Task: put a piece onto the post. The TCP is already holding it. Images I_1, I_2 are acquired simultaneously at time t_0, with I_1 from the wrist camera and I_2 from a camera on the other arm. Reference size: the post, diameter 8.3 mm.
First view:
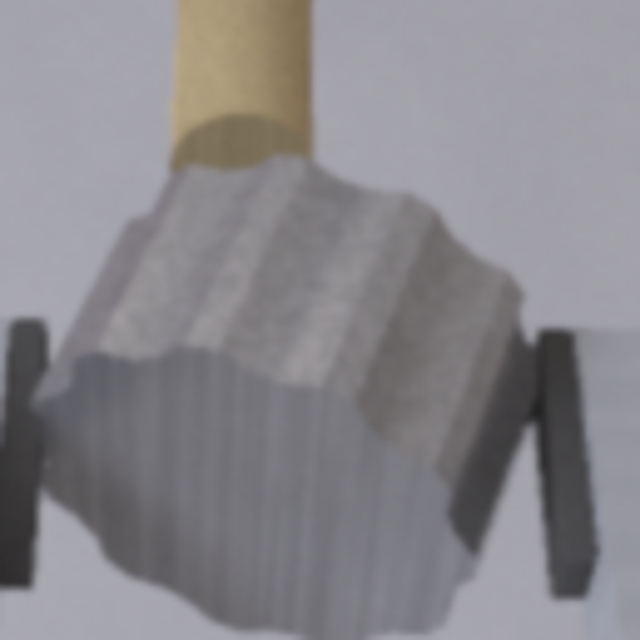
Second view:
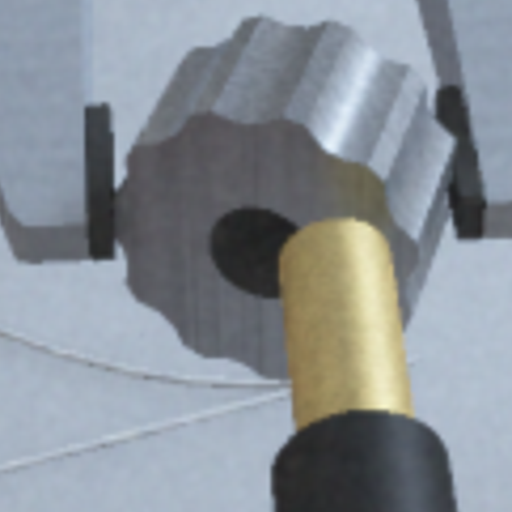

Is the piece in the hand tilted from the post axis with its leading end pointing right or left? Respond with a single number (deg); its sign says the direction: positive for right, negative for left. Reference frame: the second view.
-18.9
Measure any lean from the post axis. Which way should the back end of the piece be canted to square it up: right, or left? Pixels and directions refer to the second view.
It should be canted left.
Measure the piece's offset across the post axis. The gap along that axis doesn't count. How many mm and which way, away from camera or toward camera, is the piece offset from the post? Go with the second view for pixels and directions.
4.6 mm away from the camera.
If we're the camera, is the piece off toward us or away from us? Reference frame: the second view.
away from us
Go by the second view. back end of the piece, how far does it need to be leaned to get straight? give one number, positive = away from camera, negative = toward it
-5.7°
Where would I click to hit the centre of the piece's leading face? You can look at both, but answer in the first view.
(328, 320)
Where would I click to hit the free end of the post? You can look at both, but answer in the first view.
(242, 168)
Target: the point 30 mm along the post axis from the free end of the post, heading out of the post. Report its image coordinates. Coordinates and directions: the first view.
(236, 591)
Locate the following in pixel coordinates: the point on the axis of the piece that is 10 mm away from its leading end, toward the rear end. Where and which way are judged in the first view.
(269, 453)
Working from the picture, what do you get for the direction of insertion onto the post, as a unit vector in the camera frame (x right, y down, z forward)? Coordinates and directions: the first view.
[0.01, -0.75, 0.66]
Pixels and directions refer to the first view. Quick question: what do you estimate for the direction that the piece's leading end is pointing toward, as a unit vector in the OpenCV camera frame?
[0.34, -0.74, 0.57]
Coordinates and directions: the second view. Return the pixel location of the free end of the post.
(334, 262)
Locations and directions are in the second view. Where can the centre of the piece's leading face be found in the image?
(261, 253)
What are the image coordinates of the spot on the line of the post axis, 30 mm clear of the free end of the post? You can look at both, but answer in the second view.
(305, 19)
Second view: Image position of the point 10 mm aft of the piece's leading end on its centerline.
(295, 180)
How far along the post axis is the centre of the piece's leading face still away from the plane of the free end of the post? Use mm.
7.1 mm
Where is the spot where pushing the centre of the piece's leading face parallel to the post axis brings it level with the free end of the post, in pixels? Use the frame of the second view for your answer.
(266, 316)
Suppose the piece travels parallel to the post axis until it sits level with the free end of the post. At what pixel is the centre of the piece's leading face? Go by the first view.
(326, 233)
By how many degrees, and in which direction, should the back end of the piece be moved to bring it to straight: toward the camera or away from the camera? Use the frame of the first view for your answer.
3.3°, toward the camera
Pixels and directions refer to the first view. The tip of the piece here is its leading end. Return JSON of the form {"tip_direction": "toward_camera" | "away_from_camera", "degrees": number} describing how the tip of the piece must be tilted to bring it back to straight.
{"tip_direction": "away_from_camera", "degrees": 3.3}
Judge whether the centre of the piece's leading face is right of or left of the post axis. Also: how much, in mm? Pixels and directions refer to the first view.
4.9 mm right
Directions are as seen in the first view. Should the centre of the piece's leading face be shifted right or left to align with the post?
Left
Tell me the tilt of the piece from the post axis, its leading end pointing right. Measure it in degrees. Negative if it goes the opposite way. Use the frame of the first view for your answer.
19.5
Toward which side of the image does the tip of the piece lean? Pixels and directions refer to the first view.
Right
